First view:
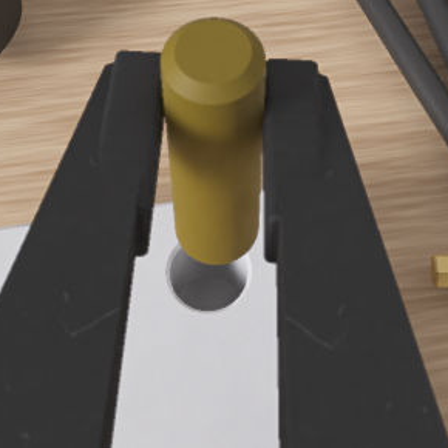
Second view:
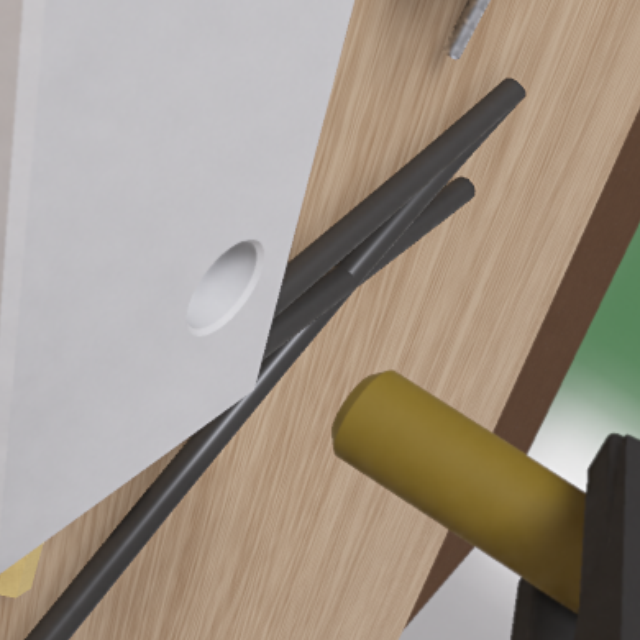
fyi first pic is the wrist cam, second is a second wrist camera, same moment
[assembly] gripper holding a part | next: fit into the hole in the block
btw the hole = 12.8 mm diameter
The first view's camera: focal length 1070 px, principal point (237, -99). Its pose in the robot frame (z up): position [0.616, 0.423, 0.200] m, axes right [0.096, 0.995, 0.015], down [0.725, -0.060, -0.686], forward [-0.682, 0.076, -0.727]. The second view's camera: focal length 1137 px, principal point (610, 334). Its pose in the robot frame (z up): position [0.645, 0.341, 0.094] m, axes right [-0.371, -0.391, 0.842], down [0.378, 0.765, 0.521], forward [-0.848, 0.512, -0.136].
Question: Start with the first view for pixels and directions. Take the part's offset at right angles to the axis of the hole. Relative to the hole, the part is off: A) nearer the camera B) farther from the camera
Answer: A
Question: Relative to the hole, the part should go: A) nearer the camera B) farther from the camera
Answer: B
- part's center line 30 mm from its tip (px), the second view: (564, 541)
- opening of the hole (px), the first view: (208, 271)
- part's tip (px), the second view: (354, 406)
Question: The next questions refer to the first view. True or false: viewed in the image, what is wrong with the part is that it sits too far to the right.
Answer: True
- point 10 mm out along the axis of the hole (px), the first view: (208, 243)
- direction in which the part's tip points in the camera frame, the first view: [0.00, 0.68, 0.73]
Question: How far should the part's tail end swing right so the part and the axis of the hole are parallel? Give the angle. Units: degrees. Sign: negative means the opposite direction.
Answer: +1
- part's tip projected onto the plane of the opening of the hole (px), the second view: (202, 306)
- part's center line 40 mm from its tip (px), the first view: (213, 75)
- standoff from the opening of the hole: 0.0231 m
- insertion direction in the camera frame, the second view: [-0.84, -0.52, 0.14]
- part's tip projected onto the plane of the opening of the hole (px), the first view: (217, 295)
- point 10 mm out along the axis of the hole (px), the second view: (290, 329)
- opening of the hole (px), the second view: (226, 288)
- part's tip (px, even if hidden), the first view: (217, 229)
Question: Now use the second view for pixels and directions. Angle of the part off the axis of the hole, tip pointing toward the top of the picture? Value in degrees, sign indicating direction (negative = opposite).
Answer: 0
